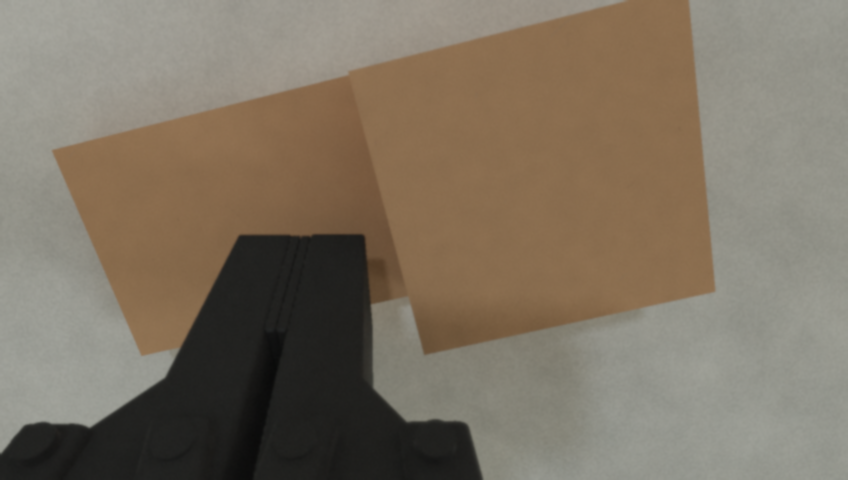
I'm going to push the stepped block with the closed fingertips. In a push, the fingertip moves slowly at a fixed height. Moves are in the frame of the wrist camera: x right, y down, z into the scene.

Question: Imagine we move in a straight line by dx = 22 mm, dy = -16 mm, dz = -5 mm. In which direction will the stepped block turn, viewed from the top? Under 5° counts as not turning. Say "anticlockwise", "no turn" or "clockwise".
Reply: no turn
